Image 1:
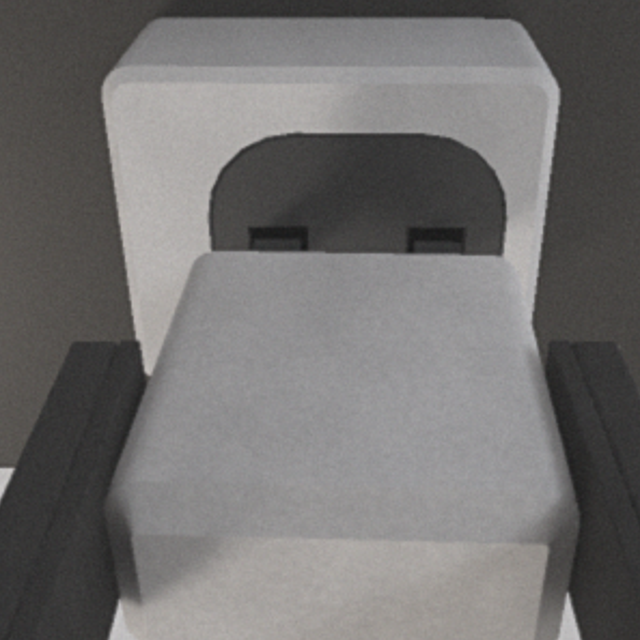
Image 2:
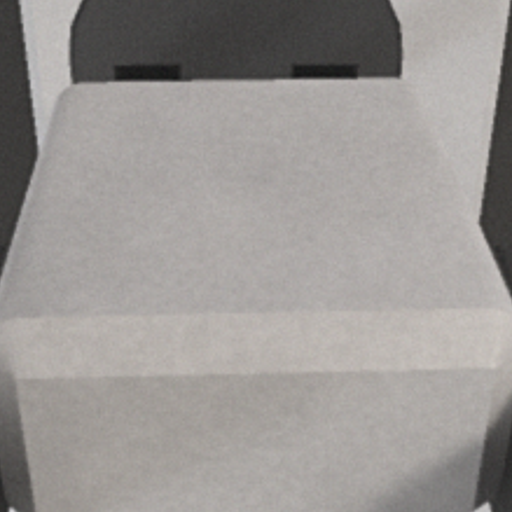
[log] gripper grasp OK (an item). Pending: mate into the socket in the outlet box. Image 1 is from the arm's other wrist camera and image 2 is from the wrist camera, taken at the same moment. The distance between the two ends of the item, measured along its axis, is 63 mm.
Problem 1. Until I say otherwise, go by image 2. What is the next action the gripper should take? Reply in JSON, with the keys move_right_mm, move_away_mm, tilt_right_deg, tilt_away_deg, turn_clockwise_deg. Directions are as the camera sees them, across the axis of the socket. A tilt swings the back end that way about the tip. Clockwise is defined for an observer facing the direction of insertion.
{"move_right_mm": 0.0, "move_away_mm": 0.0, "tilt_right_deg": -1, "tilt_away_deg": 0, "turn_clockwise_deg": 0}
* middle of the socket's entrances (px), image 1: x=357, y=246
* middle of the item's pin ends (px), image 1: x=357, y=251
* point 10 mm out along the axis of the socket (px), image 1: x=357, y=280
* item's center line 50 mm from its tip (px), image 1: x=344, y=494
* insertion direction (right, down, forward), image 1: [0.01, -0.54, 0.84]
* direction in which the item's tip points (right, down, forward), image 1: [0.04, -0.54, 0.84]
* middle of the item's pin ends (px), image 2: x=236, y=92
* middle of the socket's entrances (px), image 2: x=236, y=87
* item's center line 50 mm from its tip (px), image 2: x=250, y=338
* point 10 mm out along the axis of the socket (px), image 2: x=236, y=121
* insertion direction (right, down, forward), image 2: [-0.01, -0.54, 0.84]
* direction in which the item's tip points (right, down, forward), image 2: [-0.04, -0.53, 0.85]
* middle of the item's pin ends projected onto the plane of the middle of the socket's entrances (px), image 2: x=236, y=86
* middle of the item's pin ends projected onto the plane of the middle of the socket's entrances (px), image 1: x=357, y=246

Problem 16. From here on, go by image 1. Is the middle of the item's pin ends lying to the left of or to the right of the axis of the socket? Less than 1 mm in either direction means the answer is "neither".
neither
